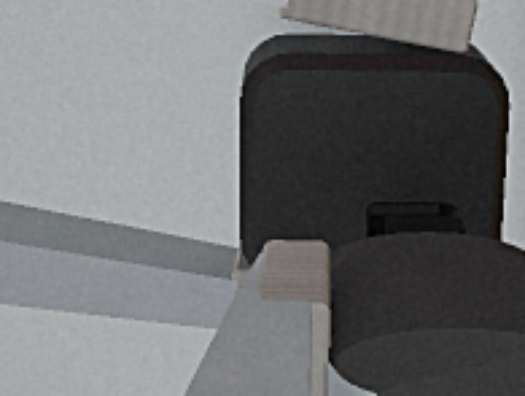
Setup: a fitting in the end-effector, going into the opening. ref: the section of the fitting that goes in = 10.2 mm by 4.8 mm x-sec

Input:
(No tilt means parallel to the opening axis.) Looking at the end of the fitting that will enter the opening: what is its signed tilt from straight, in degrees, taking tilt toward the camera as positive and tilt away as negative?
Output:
-4°
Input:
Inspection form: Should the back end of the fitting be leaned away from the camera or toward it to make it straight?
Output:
The back end should be leaned 4° away from the camera.
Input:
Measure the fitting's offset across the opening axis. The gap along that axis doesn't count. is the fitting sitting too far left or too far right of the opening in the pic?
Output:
too far right
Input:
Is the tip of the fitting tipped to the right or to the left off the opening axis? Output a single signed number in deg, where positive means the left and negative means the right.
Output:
-1
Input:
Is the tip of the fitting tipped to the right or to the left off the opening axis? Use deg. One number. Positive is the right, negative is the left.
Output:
+1
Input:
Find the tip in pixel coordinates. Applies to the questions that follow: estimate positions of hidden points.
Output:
(422, 232)
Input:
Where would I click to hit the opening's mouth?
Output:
(411, 227)
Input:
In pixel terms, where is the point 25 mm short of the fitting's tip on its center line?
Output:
(436, 281)
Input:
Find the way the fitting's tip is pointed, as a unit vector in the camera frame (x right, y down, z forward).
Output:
[-0.01, -0.26, 0.97]
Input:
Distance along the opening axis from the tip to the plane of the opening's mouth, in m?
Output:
0.0008 m
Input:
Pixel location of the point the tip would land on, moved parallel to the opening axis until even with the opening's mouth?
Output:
(422, 231)
